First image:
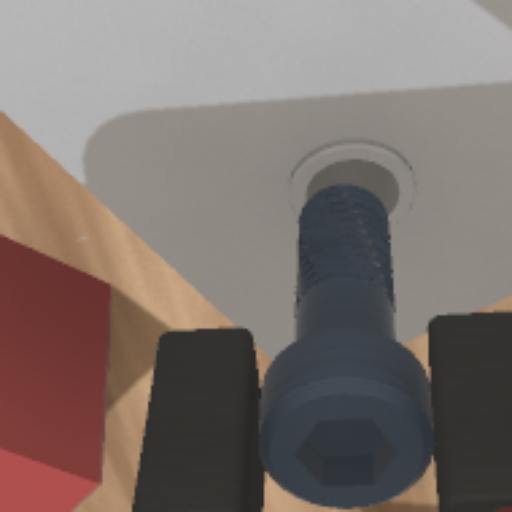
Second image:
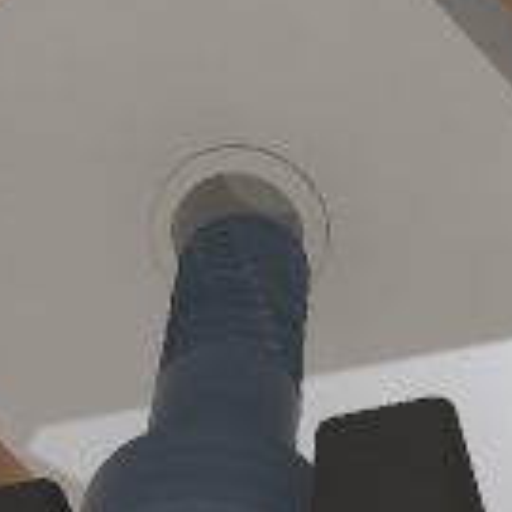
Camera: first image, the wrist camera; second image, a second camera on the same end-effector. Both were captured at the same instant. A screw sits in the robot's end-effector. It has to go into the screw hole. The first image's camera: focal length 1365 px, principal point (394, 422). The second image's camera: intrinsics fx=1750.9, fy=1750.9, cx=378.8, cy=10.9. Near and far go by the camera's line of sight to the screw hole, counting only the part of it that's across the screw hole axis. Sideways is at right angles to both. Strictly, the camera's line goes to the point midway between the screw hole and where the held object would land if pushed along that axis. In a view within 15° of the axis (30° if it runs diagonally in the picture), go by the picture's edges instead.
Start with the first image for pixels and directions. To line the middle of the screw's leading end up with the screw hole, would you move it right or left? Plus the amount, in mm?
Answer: 1.4 mm right

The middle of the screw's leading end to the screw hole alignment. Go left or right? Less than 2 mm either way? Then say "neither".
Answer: neither

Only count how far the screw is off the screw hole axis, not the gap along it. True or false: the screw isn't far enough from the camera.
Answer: True

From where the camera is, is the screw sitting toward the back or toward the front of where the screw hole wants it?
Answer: front

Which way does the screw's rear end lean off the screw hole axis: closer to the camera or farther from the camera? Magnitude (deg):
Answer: 12 deg closer
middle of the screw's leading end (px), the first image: (344, 221)
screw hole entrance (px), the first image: (352, 195)
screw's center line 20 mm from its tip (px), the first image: (345, 313)
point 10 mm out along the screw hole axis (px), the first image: (357, 249)
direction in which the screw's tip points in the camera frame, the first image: [-0.03, -0.65, 0.76]
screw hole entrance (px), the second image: (237, 236)
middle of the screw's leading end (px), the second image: (244, 266)
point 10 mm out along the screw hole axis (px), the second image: (218, 275)
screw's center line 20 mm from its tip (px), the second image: (226, 400)
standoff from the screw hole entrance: 5.9 mm
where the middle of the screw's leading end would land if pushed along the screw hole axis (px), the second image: (255, 243)
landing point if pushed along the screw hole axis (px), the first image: (341, 190)
